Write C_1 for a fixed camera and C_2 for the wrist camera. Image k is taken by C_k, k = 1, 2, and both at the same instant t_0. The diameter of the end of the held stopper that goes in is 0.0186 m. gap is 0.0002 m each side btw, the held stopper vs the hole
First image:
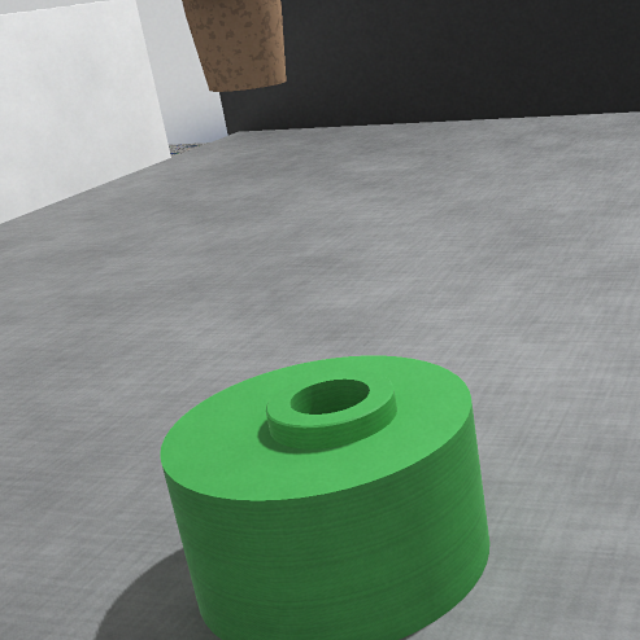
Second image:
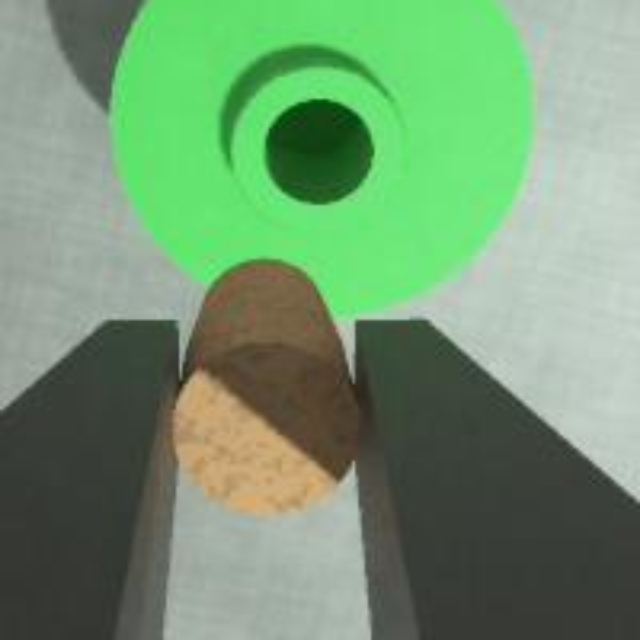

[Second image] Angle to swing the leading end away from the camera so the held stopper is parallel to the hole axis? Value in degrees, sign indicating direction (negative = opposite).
0
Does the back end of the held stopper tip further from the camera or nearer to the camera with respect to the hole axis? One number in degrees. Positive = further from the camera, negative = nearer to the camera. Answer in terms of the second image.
0
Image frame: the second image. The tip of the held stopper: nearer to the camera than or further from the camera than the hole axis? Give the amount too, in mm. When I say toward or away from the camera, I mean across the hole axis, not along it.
nearer, 2.8 mm
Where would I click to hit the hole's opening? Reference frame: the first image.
(330, 396)
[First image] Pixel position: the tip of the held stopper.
(248, 85)
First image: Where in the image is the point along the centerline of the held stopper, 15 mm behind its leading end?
(233, 9)
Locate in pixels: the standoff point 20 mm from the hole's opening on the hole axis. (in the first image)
(315, 319)
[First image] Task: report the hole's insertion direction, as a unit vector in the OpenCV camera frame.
[0.10, 0.93, 0.35]
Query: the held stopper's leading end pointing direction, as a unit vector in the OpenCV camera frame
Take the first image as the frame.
[0.10, 0.94, 0.34]
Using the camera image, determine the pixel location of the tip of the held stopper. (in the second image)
(263, 316)
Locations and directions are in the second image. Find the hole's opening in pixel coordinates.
(318, 152)
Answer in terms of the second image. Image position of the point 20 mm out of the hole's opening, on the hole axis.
(323, 189)
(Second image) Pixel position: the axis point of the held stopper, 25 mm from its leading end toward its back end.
(266, 411)
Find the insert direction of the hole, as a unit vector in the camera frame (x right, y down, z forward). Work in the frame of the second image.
[0.01, -0.24, 0.97]
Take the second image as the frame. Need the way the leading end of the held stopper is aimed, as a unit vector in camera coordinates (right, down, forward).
[-0.01, -0.24, 0.97]
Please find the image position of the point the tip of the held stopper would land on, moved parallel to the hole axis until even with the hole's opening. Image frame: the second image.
(264, 139)
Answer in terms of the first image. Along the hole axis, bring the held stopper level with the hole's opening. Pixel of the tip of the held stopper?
(311, 414)
